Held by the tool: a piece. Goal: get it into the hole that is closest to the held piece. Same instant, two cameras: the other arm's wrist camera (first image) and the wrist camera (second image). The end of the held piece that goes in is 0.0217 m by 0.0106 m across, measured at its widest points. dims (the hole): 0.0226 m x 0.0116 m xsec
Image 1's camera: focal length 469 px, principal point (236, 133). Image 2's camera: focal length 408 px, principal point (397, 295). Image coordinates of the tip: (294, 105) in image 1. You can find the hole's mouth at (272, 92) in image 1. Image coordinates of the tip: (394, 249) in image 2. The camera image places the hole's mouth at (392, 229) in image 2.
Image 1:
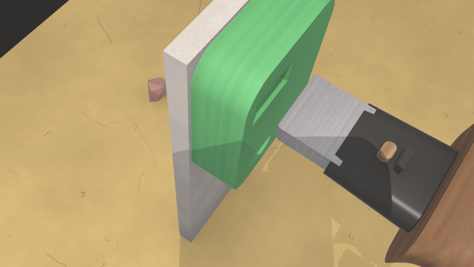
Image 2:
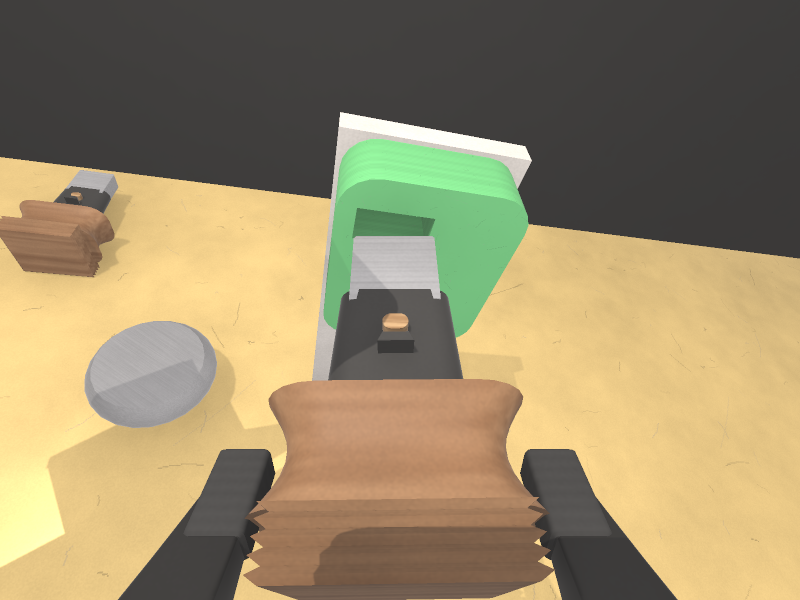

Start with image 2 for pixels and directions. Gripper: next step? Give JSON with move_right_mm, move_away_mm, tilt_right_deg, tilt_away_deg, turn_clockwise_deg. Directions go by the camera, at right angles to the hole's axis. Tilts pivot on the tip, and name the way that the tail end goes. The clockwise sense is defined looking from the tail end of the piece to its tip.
{"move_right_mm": 0.0, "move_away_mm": -0.4, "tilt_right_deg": 2, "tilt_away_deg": -1, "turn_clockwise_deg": 12}
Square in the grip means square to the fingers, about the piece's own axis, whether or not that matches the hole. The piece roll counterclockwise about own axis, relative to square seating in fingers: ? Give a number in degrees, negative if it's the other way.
-0.4
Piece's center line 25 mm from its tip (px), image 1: (363, 148)
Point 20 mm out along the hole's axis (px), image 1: (326, 124)
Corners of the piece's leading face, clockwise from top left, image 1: (313, 74), (310, 88), (276, 136), (277, 124)
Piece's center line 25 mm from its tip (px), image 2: (395, 321)
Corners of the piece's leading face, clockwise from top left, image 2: (356, 236), (432, 235), (429, 261), (358, 262)
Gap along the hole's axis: 8 mm
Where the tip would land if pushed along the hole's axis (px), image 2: (393, 230)
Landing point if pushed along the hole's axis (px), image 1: (272, 93)
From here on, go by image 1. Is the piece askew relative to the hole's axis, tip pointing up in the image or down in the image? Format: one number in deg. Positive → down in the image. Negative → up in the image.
-1.6
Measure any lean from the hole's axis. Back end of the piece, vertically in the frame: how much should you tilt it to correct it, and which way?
1.6°, up
